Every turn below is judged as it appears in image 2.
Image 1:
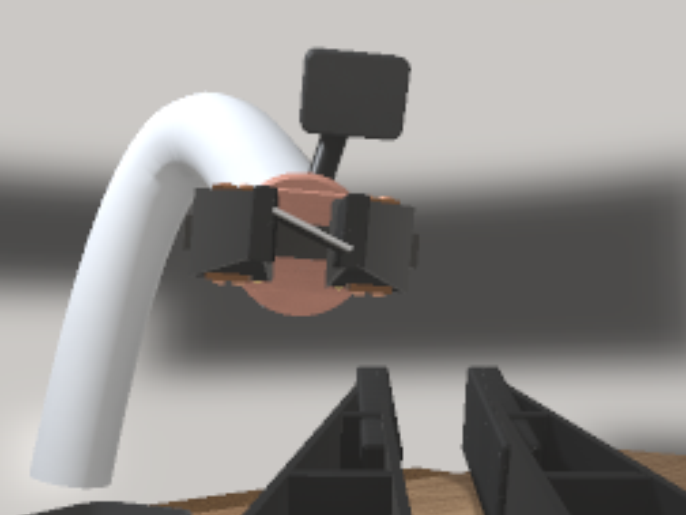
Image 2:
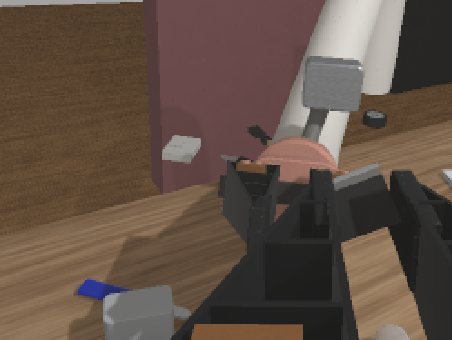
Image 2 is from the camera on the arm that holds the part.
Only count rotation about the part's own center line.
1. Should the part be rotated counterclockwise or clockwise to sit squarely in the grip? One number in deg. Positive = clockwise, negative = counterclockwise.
22
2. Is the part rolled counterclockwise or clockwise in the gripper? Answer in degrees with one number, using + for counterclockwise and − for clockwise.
22
